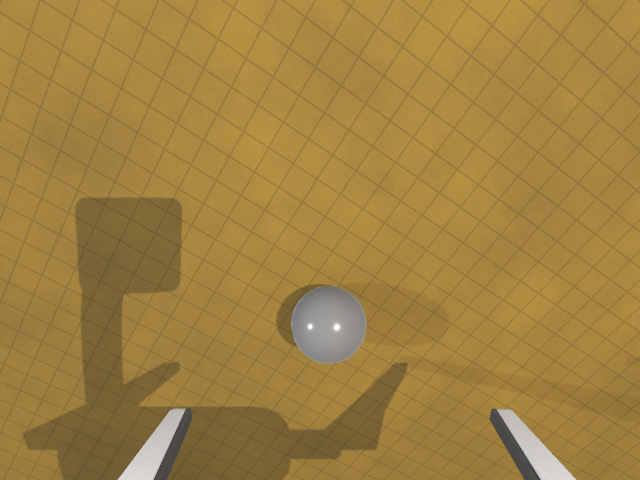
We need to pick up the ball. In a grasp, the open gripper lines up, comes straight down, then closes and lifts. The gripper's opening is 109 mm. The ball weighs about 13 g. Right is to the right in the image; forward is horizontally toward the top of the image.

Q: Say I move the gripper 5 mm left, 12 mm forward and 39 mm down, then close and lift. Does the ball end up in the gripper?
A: Yes

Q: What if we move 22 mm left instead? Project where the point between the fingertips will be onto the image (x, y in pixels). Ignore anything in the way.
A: (282, 413)
